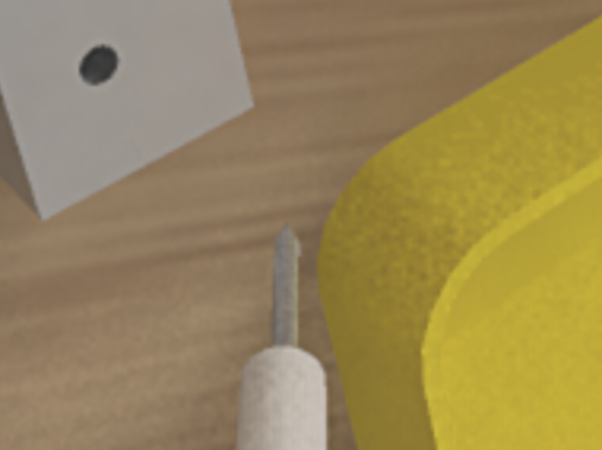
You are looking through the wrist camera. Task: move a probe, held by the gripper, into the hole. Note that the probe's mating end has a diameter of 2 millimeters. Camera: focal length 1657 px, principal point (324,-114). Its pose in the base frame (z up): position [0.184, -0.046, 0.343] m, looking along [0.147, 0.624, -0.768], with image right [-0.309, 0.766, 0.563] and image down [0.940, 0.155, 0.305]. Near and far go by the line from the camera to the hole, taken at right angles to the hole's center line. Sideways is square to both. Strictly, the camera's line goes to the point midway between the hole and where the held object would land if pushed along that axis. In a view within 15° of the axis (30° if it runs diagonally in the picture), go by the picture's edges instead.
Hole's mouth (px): (98,65)
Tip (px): (286,224)
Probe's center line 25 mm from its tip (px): (281,425)
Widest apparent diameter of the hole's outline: 44 px
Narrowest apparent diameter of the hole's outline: 35 px
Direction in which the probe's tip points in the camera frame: [-0.01, -0.36, 0.93]
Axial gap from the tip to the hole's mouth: 20 mm
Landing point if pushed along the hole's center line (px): (170,125)
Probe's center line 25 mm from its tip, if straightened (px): (478,386)
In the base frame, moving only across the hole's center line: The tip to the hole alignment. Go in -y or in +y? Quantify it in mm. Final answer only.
-y, 9 mm
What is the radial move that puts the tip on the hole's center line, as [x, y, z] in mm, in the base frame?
[-5.1, -9.4, 0.0]
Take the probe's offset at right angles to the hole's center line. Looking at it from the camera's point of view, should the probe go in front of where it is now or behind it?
front
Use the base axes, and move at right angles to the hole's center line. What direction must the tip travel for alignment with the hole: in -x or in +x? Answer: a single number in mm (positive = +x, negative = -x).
-5
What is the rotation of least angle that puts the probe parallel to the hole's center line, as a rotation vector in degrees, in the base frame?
[-32, -12, 0]
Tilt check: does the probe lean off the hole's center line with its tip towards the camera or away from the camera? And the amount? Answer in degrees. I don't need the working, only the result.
Away, 24 degrees
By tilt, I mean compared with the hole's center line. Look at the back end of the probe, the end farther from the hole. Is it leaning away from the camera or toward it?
Toward it
